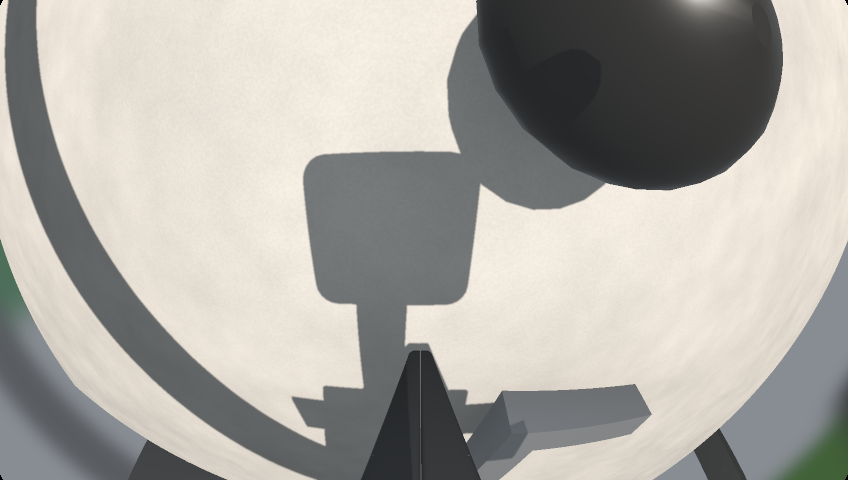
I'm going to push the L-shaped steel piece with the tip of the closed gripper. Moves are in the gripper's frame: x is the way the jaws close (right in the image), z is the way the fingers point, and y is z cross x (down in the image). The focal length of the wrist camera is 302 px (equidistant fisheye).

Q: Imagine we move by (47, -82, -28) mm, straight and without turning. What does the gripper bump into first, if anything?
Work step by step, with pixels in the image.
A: Path of the gripper's tip: (420, 354) to (725, 64)
Height above the table: 6 mm to 34 mm
After 67 mm, a finger hits the ball at (611, 182).
Answer: The ball
